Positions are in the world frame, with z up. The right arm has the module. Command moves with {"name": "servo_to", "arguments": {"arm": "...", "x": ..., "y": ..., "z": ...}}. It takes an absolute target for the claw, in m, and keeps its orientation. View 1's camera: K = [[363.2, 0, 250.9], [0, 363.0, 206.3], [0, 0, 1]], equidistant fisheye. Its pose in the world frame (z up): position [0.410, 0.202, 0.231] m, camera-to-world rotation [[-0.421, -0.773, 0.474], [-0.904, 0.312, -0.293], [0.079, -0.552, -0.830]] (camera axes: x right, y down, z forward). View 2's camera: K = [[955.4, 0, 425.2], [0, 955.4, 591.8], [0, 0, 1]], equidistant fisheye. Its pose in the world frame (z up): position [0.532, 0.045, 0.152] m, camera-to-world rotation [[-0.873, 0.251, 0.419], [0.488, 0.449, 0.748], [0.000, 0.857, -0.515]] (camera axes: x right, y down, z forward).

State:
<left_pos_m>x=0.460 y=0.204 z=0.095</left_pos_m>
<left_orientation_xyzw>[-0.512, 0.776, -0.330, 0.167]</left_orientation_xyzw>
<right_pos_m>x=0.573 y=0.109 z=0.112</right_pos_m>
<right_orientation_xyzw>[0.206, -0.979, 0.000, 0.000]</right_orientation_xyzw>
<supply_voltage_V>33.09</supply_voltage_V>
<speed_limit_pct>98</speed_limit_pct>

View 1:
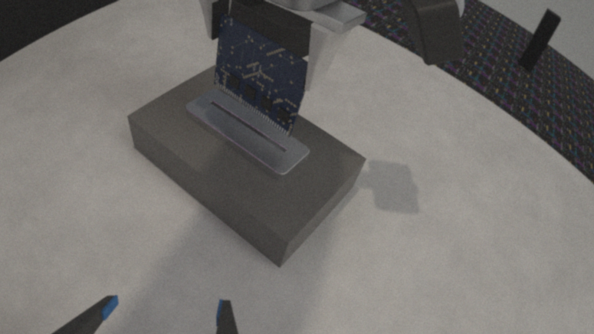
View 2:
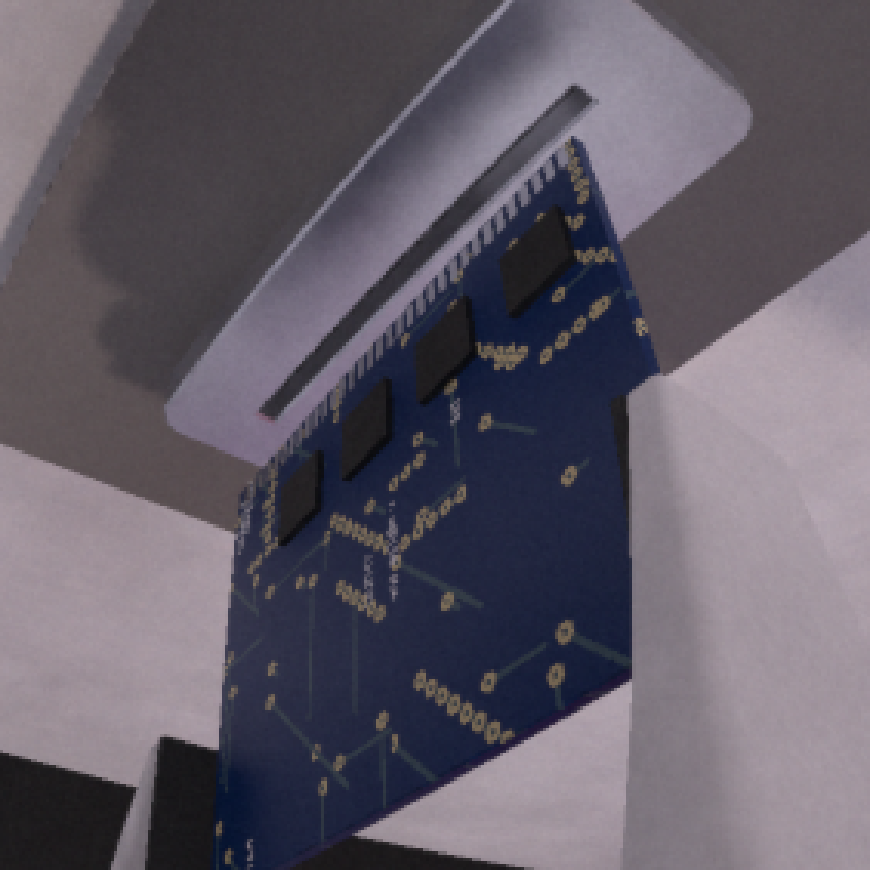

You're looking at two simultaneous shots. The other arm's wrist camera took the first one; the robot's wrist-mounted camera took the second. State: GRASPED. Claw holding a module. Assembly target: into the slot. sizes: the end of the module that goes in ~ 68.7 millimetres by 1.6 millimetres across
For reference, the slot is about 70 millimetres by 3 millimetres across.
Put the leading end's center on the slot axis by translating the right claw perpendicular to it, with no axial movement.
{"name": "servo_to", "arguments": {"arm": "right", "x": 0.572, "y": 0.111, "z": 0.112}}
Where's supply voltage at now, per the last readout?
33.09 V
